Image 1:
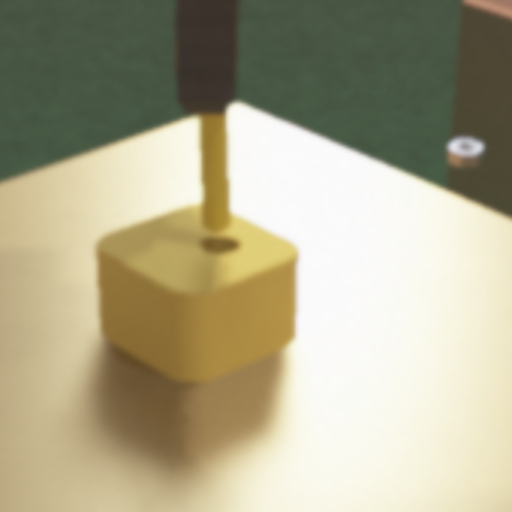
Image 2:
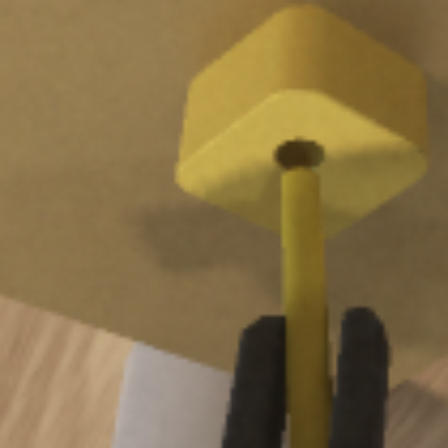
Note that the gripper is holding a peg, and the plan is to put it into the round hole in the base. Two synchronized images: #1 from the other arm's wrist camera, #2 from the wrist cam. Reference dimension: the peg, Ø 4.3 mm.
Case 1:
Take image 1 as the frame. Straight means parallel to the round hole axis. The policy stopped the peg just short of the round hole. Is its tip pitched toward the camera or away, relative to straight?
Its tip is pitched away from the camera.
